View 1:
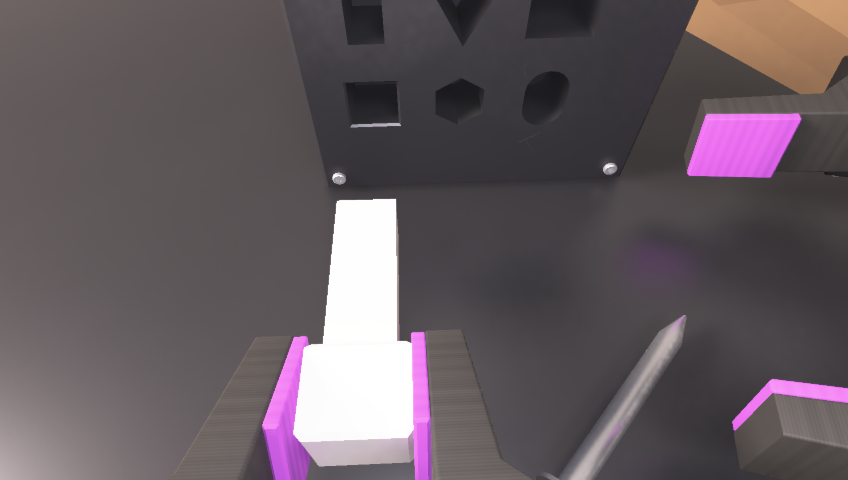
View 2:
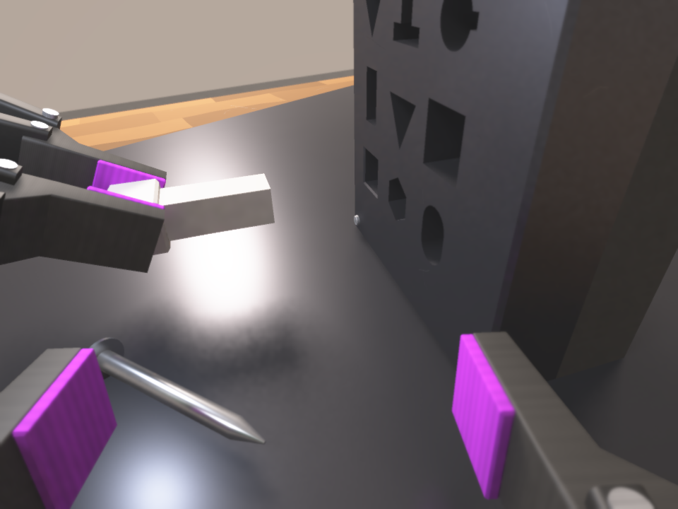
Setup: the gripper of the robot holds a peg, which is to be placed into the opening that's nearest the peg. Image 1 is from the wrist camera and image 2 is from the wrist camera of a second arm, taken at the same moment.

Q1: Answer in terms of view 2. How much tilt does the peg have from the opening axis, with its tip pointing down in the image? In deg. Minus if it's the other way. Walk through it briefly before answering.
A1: Tip at (269, 198)
30 mm back along its center line: (182, 211)
If it were straight, that would be at (182, 211)
The difference has a component of 0.0 px down in the image
At about 2.96 px/mm, that's 0.0 / 2.96 = 0.0 mm
Its back end leans asin(0.0 / 30) = 0° that way
So: 0
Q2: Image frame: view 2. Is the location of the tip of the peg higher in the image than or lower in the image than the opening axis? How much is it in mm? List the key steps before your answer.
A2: Tip at (269, 198), opening at (370, 172)
Gap along the axis ≈ 38.5 mm
Pushed straight in, it lands at (369, 182)
Its miss has a component of 9.7 px down in the image
Scale that way ≈ 2.69 px/mm
Offset = 9.7 / 2.69 = 3.6 mm
So: 3.6 mm lower
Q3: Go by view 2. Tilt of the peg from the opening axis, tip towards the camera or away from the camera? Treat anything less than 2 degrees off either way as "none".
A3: none
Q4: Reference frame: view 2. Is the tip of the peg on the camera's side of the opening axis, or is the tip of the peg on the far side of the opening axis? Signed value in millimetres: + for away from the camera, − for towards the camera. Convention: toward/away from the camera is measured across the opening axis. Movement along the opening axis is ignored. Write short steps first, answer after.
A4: View 2: tip at (269, 198), opening at (370, 172)
View 1: tip at (369, 218), opening at (373, 105)
Let g be the gap along the axis, d the offset away from view 2's camera, and s the offset downward in view 2
s ≈ 3.6 mm
In view 2 it looks 37.0 mm out along the axis: 0.94 g + 0.33 d = 37.0
In view 1 it looks 0.1 mm across the axis (right is positive): -0.84 d + 0.54 s = 0.1
Solving: g = 38.6 mm, d = 2.2 mm
So: +2.2
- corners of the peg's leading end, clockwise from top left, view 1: (337, 200), (395, 199), (398, 235), (344, 237)
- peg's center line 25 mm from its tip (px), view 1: (365, 311)
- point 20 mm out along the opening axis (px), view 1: (371, 153)
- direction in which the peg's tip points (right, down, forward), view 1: [-0.04, -0.79, 0.61]
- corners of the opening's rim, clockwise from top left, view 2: (363, 148), (377, 160), (376, 196), (363, 182)
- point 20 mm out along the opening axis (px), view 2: (318, 180)
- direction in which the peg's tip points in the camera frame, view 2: [0.95, -0.19, 0.24]
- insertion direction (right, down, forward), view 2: [0.95, -0.19, 0.24]
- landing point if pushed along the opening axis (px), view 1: (373, 117)
